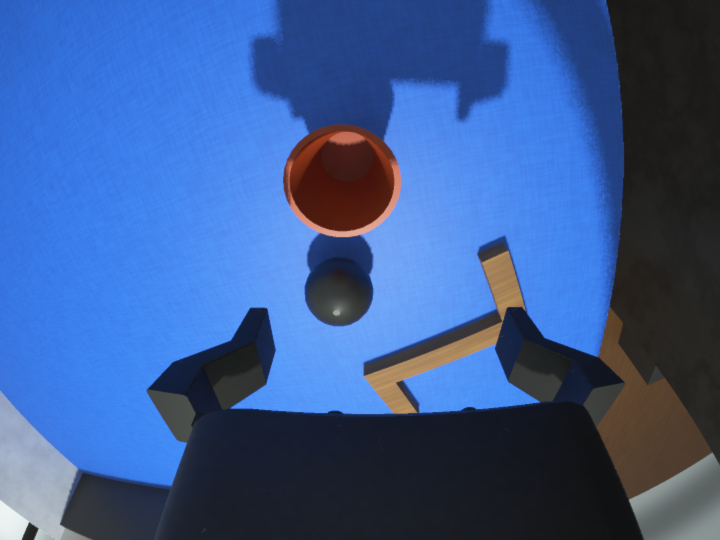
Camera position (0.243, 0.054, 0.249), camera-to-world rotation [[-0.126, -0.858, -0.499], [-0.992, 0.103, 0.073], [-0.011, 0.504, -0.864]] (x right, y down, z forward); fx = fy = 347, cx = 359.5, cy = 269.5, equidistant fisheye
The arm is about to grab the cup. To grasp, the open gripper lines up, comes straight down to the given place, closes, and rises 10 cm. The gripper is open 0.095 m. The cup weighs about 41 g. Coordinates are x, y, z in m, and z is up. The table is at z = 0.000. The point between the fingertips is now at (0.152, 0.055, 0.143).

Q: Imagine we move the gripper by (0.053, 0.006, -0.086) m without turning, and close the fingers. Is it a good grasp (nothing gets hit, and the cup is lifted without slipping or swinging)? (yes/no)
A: yes

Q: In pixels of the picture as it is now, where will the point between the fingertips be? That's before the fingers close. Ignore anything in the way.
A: (358, 155)

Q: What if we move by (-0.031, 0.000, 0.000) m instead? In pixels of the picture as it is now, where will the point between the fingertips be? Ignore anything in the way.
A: (393, 383)

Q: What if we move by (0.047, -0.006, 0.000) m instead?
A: (396, 221)
